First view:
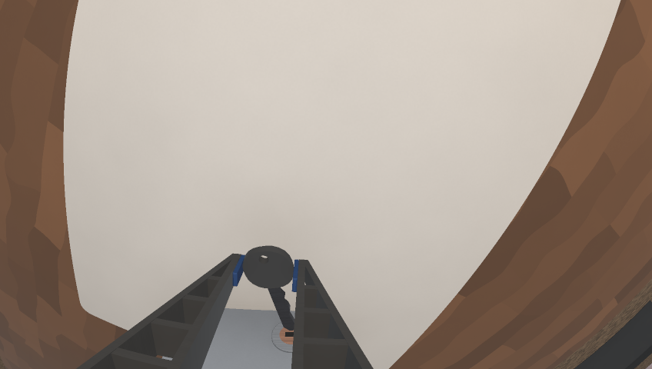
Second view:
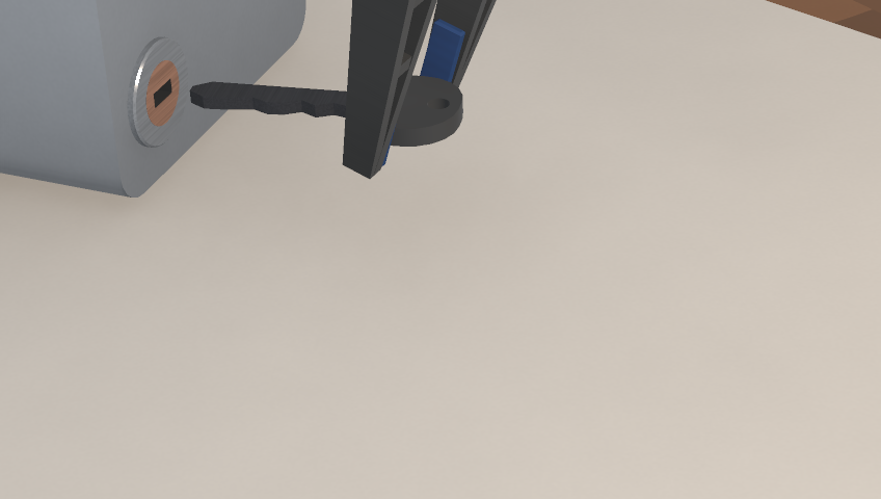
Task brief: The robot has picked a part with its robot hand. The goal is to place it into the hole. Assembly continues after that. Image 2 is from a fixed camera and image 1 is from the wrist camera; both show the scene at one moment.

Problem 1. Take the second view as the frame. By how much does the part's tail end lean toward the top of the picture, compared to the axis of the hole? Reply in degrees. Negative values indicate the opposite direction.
5
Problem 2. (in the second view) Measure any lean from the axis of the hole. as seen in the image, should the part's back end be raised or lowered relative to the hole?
it should be lowered.
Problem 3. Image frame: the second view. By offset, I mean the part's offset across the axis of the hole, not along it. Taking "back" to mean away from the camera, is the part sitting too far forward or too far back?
too far forward
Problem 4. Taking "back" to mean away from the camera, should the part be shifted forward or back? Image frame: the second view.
back
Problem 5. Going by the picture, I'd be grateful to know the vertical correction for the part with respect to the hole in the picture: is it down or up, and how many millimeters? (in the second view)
Down, 0.7 mm
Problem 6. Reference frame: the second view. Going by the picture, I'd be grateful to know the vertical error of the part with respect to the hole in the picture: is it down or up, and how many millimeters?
Up, 0.7 mm
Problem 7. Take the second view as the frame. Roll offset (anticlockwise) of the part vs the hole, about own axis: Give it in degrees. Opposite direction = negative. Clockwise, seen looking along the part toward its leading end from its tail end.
0
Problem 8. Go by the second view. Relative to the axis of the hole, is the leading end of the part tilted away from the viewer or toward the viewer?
Toward
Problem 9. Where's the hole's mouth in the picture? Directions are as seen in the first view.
(291, 334)
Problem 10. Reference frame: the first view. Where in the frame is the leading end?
(291, 328)
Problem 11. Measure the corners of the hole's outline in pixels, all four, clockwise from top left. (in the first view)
(285, 332), (298, 332), (298, 336), (284, 336)
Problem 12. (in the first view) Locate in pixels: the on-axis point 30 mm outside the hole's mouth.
(287, 292)
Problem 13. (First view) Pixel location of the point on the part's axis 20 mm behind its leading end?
(280, 300)
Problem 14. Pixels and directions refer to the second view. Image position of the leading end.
(191, 94)
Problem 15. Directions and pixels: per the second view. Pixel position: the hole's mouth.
(162, 93)
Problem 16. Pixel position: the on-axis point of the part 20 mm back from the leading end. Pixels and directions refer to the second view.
(299, 102)
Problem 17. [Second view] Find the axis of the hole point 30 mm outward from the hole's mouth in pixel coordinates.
(313, 118)
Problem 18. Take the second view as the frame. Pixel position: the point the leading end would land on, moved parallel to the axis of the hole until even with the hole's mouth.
(161, 89)
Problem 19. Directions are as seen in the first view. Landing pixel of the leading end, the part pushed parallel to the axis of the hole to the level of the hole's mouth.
(292, 336)
